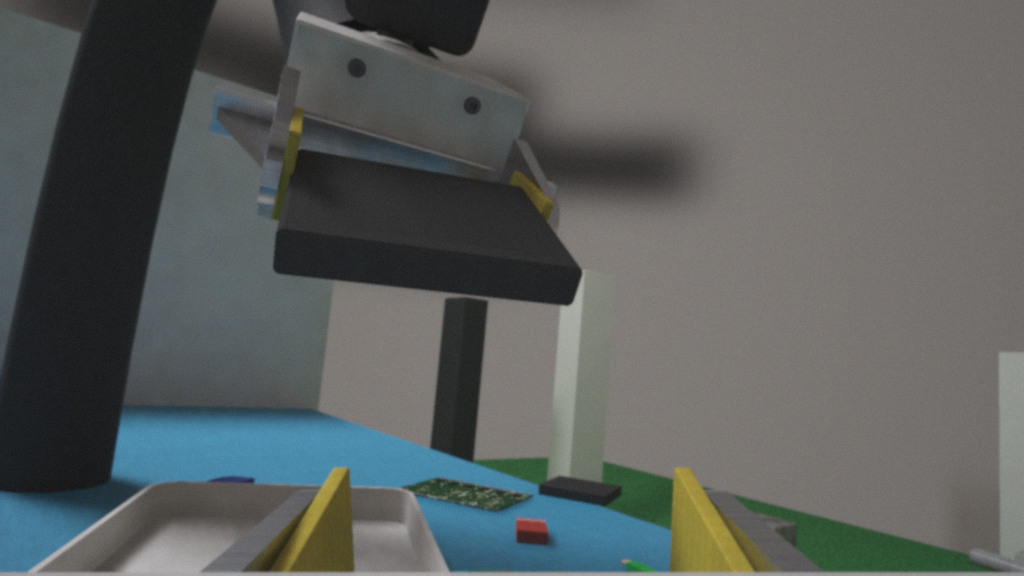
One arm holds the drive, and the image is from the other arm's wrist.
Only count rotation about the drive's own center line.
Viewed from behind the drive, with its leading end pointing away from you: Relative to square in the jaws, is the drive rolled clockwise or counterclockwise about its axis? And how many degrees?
Clockwise, 6 deg

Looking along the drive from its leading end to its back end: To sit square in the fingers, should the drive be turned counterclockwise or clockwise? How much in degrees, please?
Clockwise, 6 deg

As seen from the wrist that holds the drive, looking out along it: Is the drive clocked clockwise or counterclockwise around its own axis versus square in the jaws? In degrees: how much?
Clockwise, 6 deg

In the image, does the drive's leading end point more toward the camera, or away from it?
Toward

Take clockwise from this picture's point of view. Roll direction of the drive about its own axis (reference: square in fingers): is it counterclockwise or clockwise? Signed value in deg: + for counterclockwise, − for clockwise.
6
